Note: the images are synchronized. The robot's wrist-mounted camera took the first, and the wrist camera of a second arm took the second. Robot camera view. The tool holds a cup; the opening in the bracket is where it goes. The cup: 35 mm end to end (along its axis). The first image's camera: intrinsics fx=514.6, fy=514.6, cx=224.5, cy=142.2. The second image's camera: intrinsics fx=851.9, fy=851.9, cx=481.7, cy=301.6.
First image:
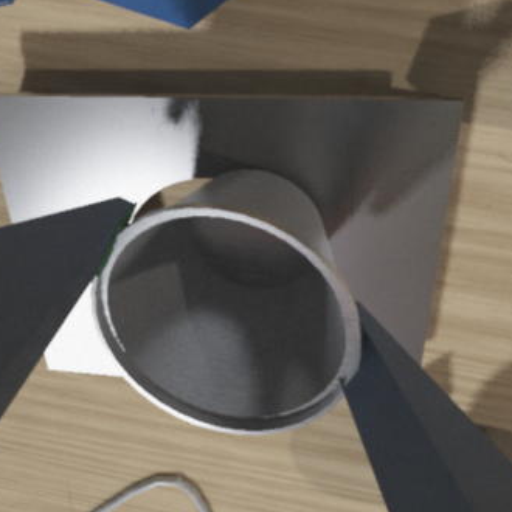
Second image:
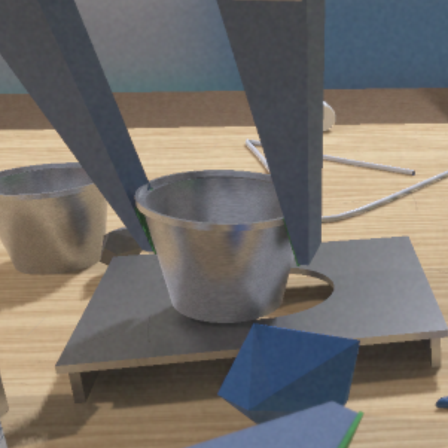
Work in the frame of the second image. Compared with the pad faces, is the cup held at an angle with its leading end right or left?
left
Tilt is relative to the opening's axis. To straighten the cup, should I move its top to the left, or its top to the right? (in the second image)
Top to the left
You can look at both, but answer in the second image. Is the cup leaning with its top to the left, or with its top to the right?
Top to the right
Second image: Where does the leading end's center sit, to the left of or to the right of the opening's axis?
left
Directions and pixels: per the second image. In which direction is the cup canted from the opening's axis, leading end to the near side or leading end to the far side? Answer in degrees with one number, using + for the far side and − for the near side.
+4
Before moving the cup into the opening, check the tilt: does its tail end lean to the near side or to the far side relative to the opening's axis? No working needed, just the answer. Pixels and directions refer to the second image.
near side
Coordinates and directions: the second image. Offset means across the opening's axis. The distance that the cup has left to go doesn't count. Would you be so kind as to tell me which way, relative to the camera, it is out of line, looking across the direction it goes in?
Toward the camera
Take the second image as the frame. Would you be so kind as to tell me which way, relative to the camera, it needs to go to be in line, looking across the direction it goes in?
Away from the camera
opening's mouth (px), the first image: (212, 255)
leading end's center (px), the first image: (253, 232)
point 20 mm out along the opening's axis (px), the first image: (197, 310)
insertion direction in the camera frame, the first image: [0.14, -0.42, 0.90]
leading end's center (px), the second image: (228, 298)
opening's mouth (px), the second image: (265, 291)
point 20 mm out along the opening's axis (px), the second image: (258, 234)
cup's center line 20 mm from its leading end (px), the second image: (226, 240)
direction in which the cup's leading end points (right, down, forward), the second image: [-0.11, 0.90, 0.42]
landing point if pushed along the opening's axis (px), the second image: (228, 304)
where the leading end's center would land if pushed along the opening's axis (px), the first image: (254, 227)
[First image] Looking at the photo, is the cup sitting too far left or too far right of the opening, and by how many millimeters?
Too far right, 9.0 mm
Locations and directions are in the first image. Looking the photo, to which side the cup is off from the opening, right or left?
Right
